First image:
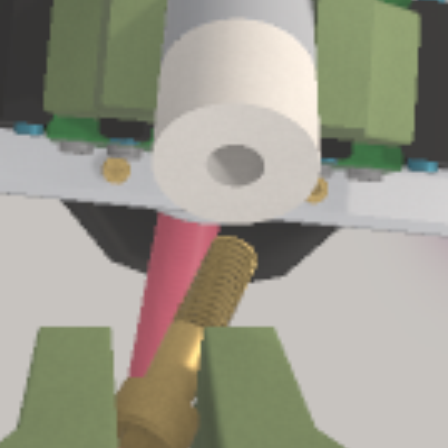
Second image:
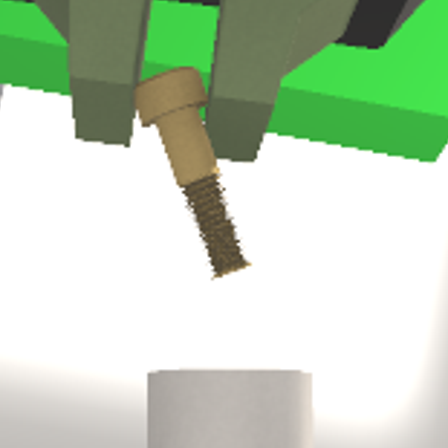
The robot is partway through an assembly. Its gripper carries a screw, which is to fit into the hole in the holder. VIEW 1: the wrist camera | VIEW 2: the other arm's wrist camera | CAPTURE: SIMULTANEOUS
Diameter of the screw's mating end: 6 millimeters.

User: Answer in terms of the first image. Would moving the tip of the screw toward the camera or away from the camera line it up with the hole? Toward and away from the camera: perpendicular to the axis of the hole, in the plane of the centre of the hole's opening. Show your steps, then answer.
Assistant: The first image: tip at (235, 251), hole at (235, 165)
The second image: tip at (232, 272), hole at (229, 373)
Let g be the gap along the axis, d the offset away from the first image's camera, and s the offset to the right in the first image
s ≈ 0.2 mm
In the first image it looks 9.9 mm out along the axis: 0.7 g + 0.71 d = 9.9
In the second image it looks 12.8 mm out along the axis: 1.0 g + 0.05 d - 0.01 s = 12.8
Solving: g = 12.7 mm, d = 1.4 mm
Final answer: toward

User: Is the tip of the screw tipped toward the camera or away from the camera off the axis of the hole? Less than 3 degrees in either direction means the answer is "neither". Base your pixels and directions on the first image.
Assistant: toward

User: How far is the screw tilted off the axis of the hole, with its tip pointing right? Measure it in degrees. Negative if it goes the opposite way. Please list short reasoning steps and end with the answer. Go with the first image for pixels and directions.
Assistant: Tip at (235, 251)
20 mm back along its center line: (166, 392)
If it were straight, that would be at (231, 396)
The difference has a component of 65.8 px left
At about 9.44 px/mm, that's 65.8 / 9.44 = 7.0 mm
Its tail end leans asin(7.0 / 20) = 20° that way, so its tip points right
Final answer: 20
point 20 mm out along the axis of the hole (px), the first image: (232, 292)
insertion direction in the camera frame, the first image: [0.12, -0.63, 0.77]
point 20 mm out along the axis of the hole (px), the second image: (228, 218)
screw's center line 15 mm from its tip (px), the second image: (192, 162)
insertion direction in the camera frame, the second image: [0.00, 0.99, -0.16]
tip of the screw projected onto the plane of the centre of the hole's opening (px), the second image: (232, 372)
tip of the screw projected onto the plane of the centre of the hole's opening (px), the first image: (236, 173)
